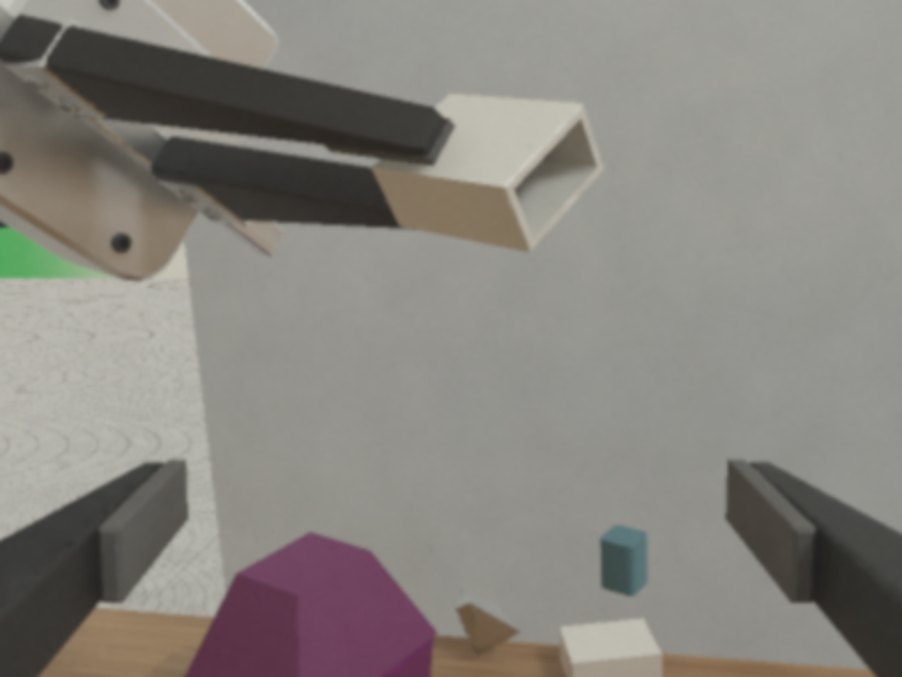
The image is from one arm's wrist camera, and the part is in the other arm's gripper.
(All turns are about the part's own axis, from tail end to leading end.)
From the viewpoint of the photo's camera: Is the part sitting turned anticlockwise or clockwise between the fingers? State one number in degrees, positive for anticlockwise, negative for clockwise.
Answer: -19.9
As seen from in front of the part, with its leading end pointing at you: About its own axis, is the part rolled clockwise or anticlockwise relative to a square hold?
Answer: Clockwise
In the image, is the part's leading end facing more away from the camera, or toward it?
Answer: Toward
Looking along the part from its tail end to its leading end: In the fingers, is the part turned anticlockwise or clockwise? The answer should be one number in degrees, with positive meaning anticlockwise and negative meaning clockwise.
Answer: 19.9
